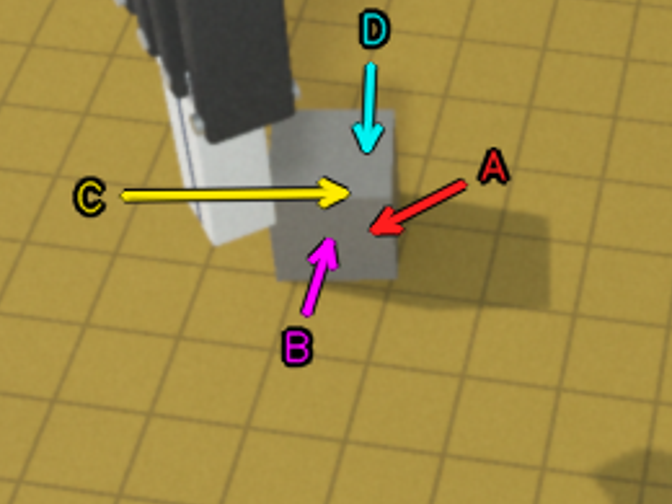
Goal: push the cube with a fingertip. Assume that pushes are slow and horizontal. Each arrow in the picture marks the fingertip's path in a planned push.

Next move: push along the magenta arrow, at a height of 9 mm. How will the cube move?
It slides along with almost no turn.

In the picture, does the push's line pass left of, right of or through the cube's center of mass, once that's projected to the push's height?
Through it

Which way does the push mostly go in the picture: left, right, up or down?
up

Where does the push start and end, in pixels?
From (306, 312) to (329, 243)
